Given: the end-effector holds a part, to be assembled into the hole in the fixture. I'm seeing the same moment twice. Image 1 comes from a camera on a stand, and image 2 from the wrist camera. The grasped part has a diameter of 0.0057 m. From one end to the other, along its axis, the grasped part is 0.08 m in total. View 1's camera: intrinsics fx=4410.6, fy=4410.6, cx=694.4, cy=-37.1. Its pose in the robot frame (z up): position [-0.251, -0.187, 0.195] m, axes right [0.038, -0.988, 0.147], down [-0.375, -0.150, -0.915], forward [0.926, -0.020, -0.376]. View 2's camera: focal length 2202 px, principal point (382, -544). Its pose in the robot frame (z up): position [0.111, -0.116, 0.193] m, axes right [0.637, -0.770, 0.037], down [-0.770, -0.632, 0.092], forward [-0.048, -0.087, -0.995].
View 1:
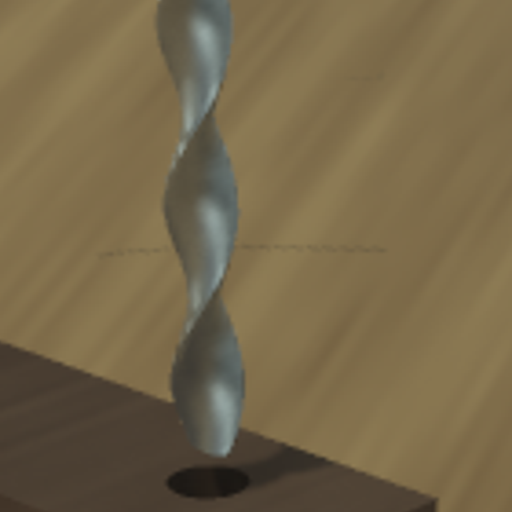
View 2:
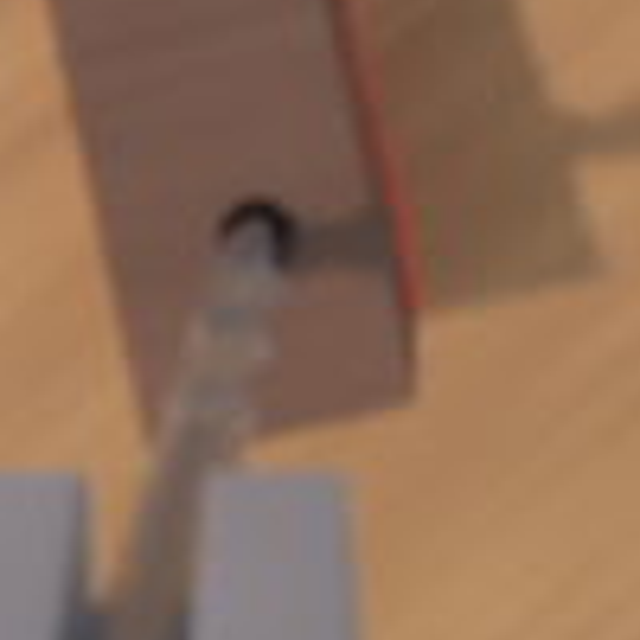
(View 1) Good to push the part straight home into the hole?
Yes. It's lined up and straight, so push it straight in.
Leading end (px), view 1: (209, 443)
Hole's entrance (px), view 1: (208, 481)
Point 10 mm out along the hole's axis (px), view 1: (207, 361)
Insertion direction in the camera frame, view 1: [-0.02, 0.96, 0.28]
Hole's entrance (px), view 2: (257, 239)
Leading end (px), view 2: (254, 255)
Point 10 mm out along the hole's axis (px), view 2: (250, 278)
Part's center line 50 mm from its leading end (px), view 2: (186, 506)
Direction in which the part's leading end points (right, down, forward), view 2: [0.02, 0.08, 1.00]
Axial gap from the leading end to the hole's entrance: 3 mm
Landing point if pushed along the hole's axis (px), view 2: (257, 243)
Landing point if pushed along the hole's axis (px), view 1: (210, 483)
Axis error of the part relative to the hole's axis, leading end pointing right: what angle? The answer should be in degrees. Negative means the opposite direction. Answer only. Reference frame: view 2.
1
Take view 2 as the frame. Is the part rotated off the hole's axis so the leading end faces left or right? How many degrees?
Right, 1°
